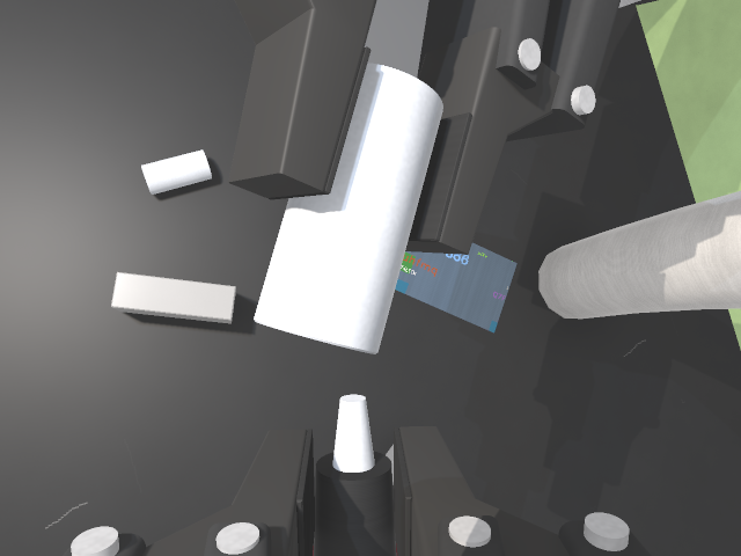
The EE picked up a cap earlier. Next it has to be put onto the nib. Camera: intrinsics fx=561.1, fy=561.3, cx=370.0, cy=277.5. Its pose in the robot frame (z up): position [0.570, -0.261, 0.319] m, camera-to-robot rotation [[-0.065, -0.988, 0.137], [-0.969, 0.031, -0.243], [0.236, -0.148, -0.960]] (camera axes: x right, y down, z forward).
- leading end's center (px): [315, 337]
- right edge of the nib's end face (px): [365, 397]
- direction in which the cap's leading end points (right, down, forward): [-0.26, 0.96, -0.10]
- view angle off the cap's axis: 88 deg
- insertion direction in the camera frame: [0.01, 1.00, 0.08]
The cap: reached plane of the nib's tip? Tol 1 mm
no
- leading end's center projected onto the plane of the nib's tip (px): [317, 420]
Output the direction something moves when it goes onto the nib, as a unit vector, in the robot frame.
[-0.97, 0.00, -0.22]
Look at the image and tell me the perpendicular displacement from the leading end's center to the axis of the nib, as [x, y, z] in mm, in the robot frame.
[2.1, -7.4, -9.1]
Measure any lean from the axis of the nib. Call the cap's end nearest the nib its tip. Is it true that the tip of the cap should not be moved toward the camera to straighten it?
Yes
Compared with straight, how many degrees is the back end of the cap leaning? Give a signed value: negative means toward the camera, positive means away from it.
+10°
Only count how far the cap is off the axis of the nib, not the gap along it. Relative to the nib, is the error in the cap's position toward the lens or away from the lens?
Toward the lens
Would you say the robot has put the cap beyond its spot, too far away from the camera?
No
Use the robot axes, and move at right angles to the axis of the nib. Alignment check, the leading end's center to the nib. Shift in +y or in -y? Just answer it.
-y
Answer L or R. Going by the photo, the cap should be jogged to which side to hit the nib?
R
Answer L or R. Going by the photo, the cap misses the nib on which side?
L
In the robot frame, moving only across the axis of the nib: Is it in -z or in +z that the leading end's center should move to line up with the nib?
-z
